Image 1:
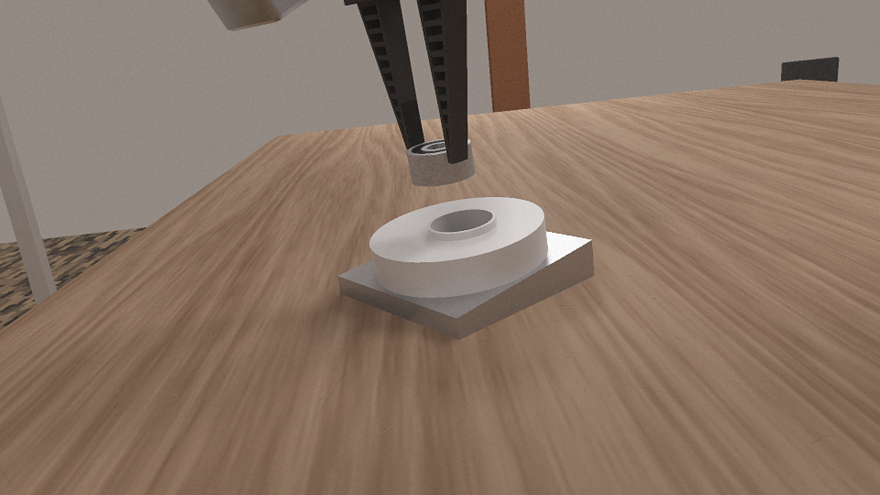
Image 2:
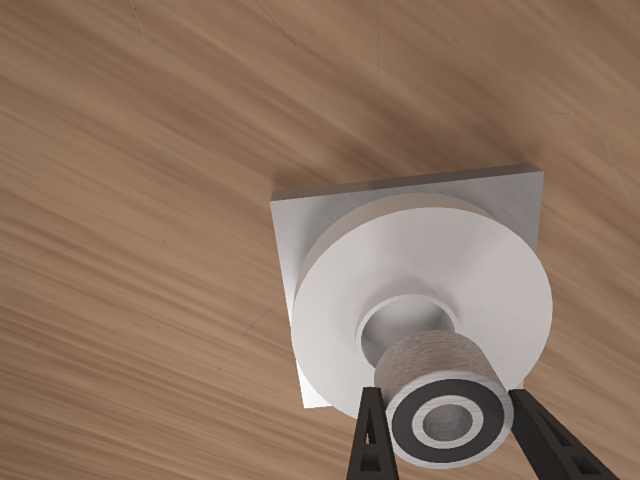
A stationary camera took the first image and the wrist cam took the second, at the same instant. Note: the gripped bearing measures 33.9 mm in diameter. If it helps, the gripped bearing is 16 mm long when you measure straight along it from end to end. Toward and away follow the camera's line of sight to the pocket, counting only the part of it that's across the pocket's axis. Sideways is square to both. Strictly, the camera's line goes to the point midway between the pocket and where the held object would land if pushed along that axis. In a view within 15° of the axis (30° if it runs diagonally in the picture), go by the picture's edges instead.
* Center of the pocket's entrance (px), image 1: (461, 220)
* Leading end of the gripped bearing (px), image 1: (443, 176)
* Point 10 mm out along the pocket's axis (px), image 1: (458, 203)
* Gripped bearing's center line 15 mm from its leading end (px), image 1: (438, 148)
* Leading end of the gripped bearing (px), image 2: (430, 378)
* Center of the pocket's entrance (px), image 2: (407, 339)
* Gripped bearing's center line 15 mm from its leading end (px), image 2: (445, 418)
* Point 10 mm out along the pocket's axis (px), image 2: (414, 357)
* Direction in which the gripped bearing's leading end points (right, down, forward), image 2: [0.01, -0.37, 0.93]
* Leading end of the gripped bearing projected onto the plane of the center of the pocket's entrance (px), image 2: (411, 326)
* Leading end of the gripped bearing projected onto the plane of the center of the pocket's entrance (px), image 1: (452, 223)
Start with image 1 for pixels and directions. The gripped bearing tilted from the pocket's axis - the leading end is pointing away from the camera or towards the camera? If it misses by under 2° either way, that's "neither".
neither
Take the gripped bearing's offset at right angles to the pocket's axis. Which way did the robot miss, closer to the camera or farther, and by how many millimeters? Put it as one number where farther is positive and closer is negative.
-3 mm
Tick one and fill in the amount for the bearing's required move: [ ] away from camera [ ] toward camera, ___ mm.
Away from camera, 3 mm
